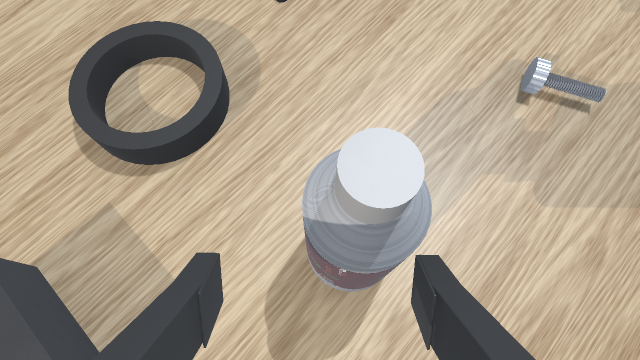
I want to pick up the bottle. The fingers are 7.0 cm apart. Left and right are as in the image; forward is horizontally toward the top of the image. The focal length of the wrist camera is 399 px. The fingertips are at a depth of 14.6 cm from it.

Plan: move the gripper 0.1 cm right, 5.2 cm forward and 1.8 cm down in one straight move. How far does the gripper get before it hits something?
About 1.2 cm
